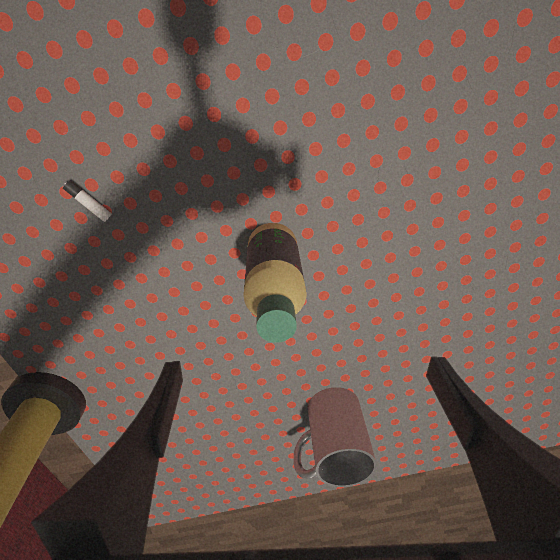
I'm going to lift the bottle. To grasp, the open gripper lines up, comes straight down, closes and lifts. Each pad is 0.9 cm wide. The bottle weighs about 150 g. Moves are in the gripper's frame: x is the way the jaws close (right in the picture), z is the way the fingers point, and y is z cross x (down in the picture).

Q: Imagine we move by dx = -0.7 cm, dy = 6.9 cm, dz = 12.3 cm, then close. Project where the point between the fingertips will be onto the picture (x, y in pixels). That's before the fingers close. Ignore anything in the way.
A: (274, 319)

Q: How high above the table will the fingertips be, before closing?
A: 13.0 cm

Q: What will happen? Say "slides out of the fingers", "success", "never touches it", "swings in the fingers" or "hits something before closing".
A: success
